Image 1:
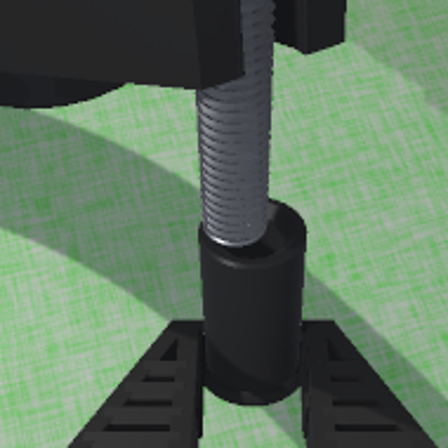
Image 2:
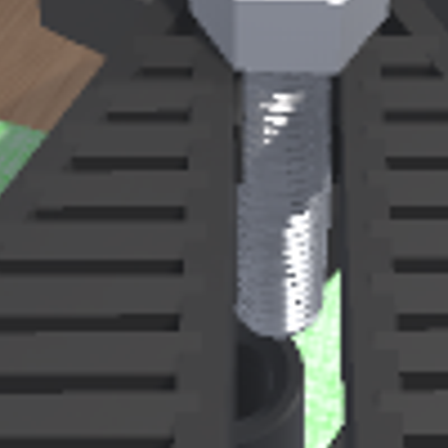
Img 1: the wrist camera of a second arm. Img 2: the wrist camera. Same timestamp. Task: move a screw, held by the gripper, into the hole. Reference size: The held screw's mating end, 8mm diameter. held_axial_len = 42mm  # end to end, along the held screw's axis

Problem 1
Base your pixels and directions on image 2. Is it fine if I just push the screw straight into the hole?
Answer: Not yet. Swing the screw's rear end 4° toward the viewer, pivoting on its leading end. Move the screw 0.5 cm to the left and 0.3 cm toward the viewer. Then slide it straight in.
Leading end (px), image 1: (234, 224)
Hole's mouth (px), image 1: (252, 228)
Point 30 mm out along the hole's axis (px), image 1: (252, 1)
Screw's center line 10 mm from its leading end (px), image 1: (234, 158)
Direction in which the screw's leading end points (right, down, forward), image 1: [-0.01, 0.57, 0.82]
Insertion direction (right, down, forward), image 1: [0.00, 0.62, 0.78]
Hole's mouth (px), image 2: (225, 372)
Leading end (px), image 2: (278, 303)
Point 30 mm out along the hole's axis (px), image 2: (213, 160)
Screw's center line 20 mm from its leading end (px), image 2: (283, 147)
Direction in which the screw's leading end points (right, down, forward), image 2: [-0.03, 0.70, 0.71]
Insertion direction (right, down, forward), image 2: [0.00, 0.65, 0.76]
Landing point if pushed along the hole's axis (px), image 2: (278, 337)
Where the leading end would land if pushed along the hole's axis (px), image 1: (235, 258)
